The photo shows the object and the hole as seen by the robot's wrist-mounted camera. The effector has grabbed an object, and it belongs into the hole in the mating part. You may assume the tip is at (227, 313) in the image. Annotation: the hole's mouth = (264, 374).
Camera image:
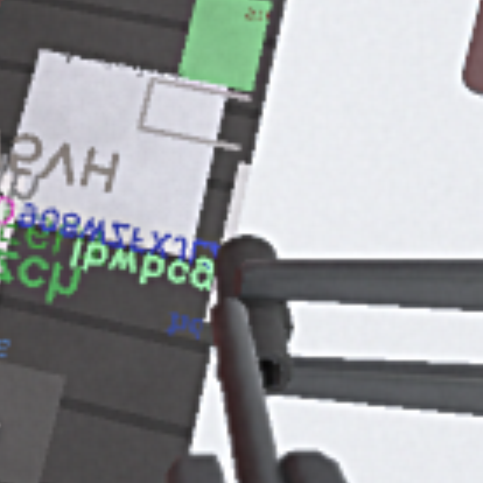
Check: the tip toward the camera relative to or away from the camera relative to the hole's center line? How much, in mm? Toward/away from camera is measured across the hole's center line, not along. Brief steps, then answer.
Tip at (227, 313), hole at (264, 374)
Gap along the axis ≈ 23.3 mm
Pushed straight in, it lands at (218, 241)
Its miss has a component of 137.2 px toward the camera
Scale that way ≈ 6.34 px/mm
Offset = 137.2 / 6.34 = 21.6 mm
=> 21.6 mm toward
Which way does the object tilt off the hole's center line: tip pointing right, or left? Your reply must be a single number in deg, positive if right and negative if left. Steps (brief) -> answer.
Tip at (227, 313)
30 mm back along its center line: (251, 440)
If it were straight, that would be at (243, 439)
The difference has a component of 8.6 px right
At about 10.05 px/mm, that's 8.6 / 10.05 = 0.9 mm
Its rear end leans asin(0.9 / 30) = 2° that way, so its tip points left
=> -2
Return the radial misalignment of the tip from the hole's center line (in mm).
21.9
